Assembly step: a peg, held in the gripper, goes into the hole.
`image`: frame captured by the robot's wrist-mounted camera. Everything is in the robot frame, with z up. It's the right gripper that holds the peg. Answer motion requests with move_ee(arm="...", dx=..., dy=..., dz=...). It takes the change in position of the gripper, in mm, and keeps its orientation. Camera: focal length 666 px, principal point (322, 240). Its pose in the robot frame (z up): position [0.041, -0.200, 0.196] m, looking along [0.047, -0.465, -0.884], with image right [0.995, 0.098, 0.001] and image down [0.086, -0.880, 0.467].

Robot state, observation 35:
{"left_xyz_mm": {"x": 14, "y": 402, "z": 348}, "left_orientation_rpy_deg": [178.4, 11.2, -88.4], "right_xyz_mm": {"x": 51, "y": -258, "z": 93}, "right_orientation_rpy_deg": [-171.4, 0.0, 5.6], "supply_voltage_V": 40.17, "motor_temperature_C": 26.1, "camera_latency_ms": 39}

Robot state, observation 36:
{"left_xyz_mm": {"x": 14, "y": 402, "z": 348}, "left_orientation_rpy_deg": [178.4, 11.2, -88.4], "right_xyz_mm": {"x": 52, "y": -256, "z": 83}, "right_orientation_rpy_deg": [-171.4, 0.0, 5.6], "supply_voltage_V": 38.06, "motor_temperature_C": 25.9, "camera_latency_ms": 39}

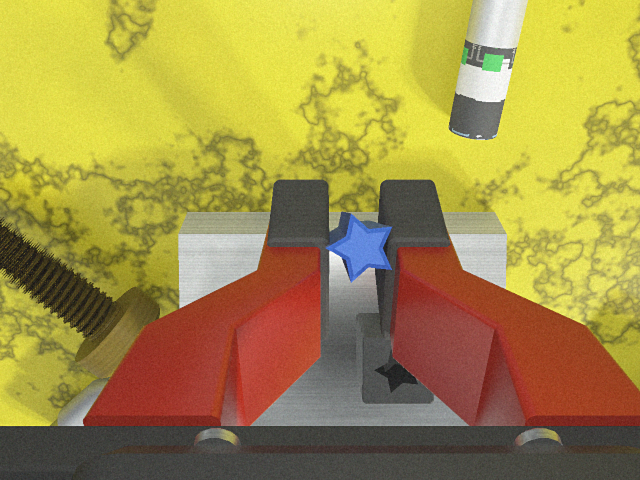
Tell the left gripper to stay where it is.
move_ee(arm="left", dx=0, dy=0, dz=0)
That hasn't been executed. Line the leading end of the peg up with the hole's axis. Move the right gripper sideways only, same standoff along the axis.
move_ee(arm="right", dx=17, dy=-32, dz=14)
